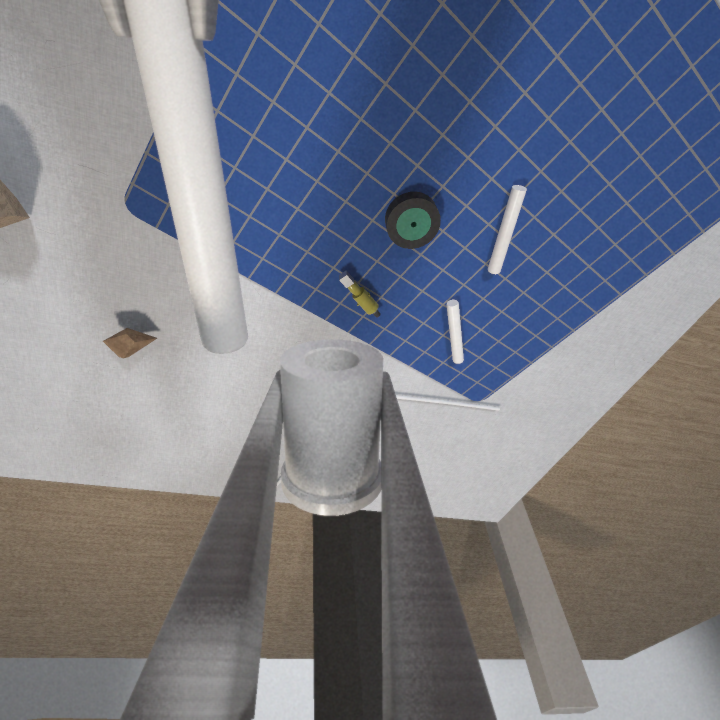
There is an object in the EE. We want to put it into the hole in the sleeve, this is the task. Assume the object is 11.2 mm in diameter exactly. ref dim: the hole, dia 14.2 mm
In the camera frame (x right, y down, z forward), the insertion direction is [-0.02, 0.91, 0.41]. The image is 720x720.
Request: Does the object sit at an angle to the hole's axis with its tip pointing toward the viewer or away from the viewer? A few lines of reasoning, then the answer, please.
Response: If it were straight, the object would be seen about 68° from end-on
It's seen about 57° from end-on
Its back end leans 68 - 57 = 11° toward the viewer, so its tip points away from the viewer
=> Away
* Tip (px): (225, 342)
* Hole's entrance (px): (332, 358)
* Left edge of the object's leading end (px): (204, 343)
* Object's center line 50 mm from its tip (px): (182, 116)
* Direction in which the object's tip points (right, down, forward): [-0.01, 0.81, 0.59]
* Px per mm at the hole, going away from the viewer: 1.6
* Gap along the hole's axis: 5.5 mm
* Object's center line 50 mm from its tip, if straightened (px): (202, 114)
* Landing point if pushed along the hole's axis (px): (227, 362)
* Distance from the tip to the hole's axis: 26.4 mm
